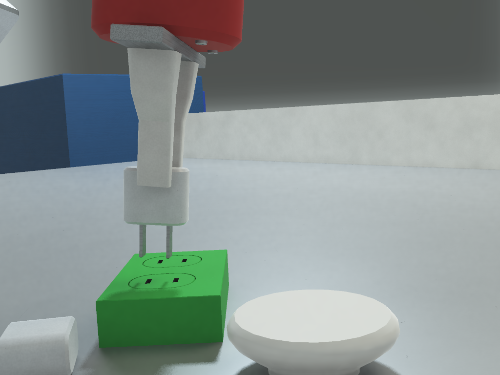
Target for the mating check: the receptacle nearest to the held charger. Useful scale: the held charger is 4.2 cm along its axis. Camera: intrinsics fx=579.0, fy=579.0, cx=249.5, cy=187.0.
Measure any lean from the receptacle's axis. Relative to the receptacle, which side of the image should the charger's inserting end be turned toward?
Right
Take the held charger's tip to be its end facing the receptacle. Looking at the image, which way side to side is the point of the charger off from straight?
Left
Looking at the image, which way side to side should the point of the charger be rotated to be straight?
Right
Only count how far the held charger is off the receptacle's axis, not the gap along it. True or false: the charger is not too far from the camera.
False
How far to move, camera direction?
6 mm toward the camera.
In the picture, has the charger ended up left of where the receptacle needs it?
Yes
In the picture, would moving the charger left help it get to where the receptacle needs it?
No
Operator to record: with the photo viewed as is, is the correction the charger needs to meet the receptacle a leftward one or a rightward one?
Rightward
